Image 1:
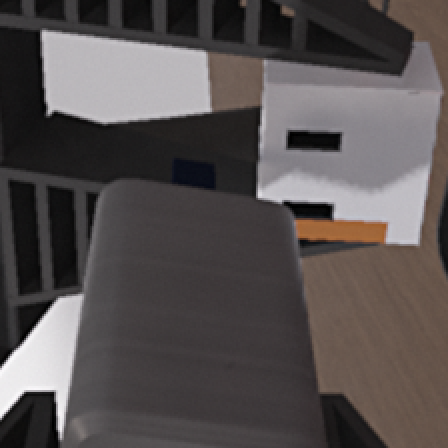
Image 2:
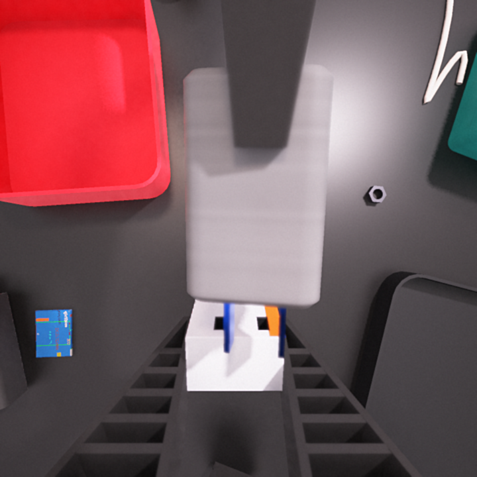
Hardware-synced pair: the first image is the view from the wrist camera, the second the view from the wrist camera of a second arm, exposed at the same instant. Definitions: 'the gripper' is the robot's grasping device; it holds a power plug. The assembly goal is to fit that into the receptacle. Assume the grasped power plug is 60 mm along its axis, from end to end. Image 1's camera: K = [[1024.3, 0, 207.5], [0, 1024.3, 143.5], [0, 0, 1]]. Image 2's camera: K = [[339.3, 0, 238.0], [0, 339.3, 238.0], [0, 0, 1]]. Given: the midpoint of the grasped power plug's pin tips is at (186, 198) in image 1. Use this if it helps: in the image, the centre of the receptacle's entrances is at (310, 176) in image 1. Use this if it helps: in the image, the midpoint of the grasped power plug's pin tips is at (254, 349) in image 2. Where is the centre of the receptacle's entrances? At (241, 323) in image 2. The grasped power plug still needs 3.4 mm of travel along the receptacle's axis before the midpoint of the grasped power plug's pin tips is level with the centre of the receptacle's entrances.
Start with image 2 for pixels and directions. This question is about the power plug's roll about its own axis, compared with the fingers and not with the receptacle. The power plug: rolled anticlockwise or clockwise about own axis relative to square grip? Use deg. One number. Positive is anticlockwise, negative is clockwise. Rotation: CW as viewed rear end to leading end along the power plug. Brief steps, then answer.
Across its leading end, its midline runs from (225, 347) to (284, 352)
Square in the fingers, that would run from (225, 349) to (284, 350)
So it's rolled about 9° clockwise
So: -9
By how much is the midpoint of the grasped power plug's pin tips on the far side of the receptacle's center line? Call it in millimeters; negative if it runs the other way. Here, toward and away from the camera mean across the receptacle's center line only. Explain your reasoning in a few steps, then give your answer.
Image 2: leading end at (254, 349), receptacle at (241, 323)
Image 1: leading end at (186, 198), receptacle at (310, 176)
Let g be the gap along the axis, d the offset away from image 2's camera, and s the offset to the right in image 2
s ≈ 3.7 mm
In image 2 it looks -6.3 mm out along the axis: 0.87 g + 0.49 d - 0.01 s = -6.3
In image 1 it looks -19.1 mm across the axis (right is positive): 0.99 d - 0.15 s = -19.1
Solving: g = 3.4 mm, d = -18.7 mm
So: -18.7
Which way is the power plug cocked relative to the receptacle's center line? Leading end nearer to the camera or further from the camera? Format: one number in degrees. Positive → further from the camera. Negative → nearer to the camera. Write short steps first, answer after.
If it were straight, the power plug would be seen about 57° from end-on
It's seen about 61° from end-on
Its rear end leans 61 - 57 = 4° further from the camera, so its leading end points nearer to the camera
So: -4
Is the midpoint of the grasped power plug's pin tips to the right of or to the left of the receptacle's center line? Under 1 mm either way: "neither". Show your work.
Leading end at (254, 349), receptacle at (241, 323)
Gap along the axis ≈ 3.4 mm
Pushed straight in, it lands at (254, 362)
Its miss has a component of 13.5 px to the right
Scale that way ≈ 3.69 px/mm
Offset = 13.5 / 3.69 = 3.7 mm
So: Right
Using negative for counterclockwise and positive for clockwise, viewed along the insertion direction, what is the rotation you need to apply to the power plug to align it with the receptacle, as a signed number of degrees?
-9°
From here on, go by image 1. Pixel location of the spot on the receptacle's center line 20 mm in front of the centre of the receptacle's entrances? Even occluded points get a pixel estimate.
(314, 254)
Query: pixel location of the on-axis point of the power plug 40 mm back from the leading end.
(182, 385)
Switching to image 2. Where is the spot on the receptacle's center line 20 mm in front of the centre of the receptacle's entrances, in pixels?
(242, 259)
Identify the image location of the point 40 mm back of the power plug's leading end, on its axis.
(258, 182)
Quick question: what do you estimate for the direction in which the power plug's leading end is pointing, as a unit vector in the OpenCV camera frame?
[-0.01, 0.98, 0.20]
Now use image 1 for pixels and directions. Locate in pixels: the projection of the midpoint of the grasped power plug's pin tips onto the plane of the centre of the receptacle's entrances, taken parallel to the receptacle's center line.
(187, 185)
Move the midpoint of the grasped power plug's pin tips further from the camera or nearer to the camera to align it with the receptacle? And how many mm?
Nearer, 2.9 mm
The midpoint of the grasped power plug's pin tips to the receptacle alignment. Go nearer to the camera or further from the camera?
Nearer
